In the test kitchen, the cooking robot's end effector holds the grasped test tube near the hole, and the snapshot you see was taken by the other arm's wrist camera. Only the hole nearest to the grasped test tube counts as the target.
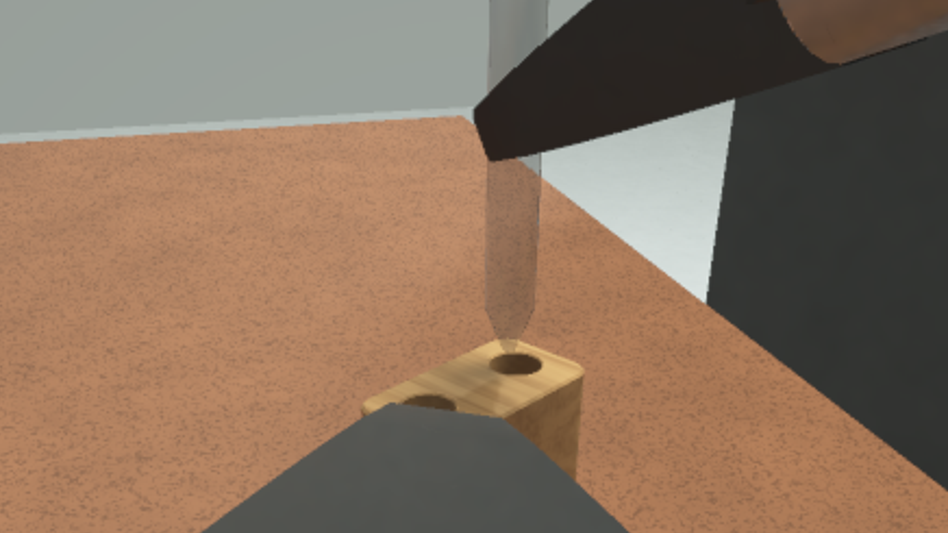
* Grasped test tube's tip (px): (508, 349)
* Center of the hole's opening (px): (515, 363)
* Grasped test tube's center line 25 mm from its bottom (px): (510, 269)
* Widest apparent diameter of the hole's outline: 53 px
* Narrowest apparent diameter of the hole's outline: 23 px
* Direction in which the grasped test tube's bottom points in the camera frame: [-0.02, 0.82, 0.57]
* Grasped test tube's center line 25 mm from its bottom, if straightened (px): (510, 269)
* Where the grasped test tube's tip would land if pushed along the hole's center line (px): (507, 369)
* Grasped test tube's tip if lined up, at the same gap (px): (516, 343)
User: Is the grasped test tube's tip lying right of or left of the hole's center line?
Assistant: Left
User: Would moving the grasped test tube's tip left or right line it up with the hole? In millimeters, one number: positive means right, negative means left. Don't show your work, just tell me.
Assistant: 2
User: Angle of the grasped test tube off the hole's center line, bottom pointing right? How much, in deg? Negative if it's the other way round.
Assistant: 0
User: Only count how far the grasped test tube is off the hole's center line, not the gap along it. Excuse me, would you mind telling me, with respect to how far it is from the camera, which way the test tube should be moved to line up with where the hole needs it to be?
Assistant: Farther from the camera
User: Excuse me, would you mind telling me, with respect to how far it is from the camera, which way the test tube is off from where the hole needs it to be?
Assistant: Too near the camera
